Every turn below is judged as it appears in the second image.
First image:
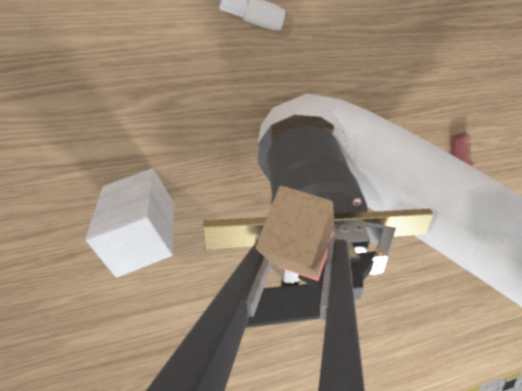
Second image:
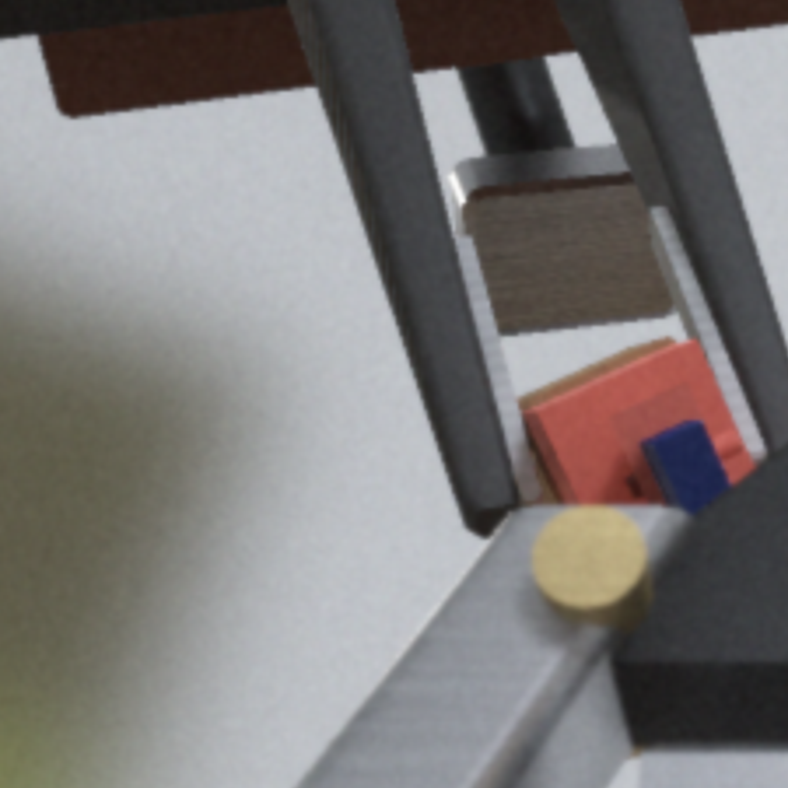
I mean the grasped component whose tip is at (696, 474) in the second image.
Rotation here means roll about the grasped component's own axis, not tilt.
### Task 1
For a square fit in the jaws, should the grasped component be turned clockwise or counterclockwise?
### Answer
clockwise
